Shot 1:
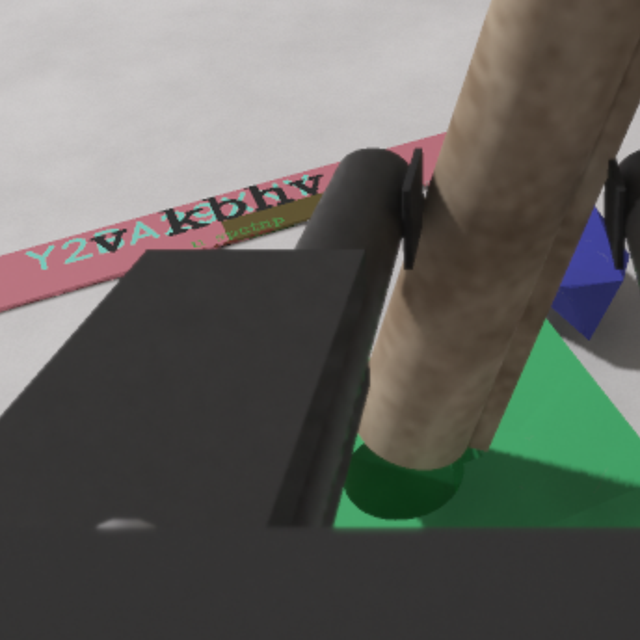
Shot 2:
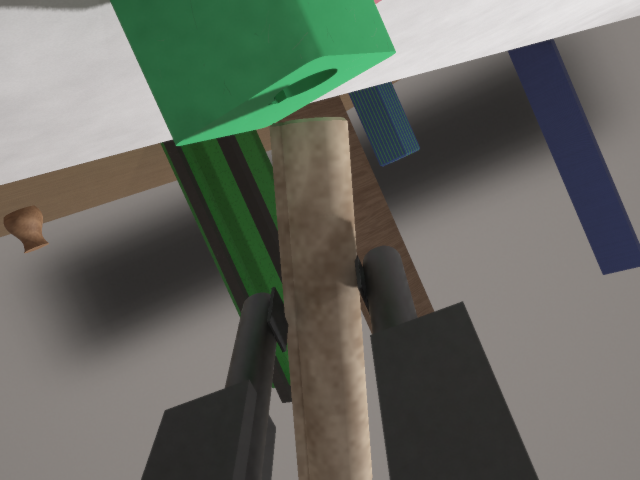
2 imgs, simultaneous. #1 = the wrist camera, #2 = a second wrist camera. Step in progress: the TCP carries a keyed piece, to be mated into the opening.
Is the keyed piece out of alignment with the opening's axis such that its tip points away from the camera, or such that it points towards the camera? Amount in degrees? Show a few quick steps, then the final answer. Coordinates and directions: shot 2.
If it were straight, the keyed piece would be seen about 83° from end-on
It's seen about 86° from end-on
Its back end leans 86 - 83 = 3° away from the camera, so its tip points towards the camera
Final answer: 3° towards
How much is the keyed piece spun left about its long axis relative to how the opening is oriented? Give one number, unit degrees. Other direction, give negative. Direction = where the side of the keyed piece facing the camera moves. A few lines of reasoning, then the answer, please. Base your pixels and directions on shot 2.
Across its tip, its midline runs from [279, 123] to [349, 117]
Matched to the opening, that would run from [285, 123] to [344, 116]
So it's rolled about 26° right
Final answer: -26
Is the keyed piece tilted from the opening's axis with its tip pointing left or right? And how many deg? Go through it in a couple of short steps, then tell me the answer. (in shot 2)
Tip at [314, 120]
50 mm back along its center line: [327, 296]
If it were straight, that would be at [386, 282]
The difference has a component of 59.5 px left
At about 3.5 px/mm, that's 59.5 / 3.5 = 17.0 mm
Its back end leans asin(17.0 / 50) = 20° that way, so its tip points right
Final answer: 20° right
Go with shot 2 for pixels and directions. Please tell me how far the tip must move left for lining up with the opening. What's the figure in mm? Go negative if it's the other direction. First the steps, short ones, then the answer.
Tip at [314, 120], opening at [305, 84]
Gap along the axis ≈ 9.8 mm
Pushed straight in, it lands at [299, 87]
Its miss has a component of 6.9 px left
Scale that way ≈ 3.6 px/mm
Offset = 6.9 / 3.6 = 1.9 mm
Final answer: -1.9
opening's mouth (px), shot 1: [403, 472]
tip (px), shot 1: [410, 427]
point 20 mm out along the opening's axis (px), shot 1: [391, 381]
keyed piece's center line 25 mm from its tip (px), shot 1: [455, 309]
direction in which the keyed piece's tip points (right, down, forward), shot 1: [-0.30, 0.78, 0.55]
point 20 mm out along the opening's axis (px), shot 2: [335, 150]
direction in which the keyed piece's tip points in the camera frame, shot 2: [-0.07, -0.99, -0.10]
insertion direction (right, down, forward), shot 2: [-0.41, -0.91, -0.05]
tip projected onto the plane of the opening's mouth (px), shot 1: [415, 470]
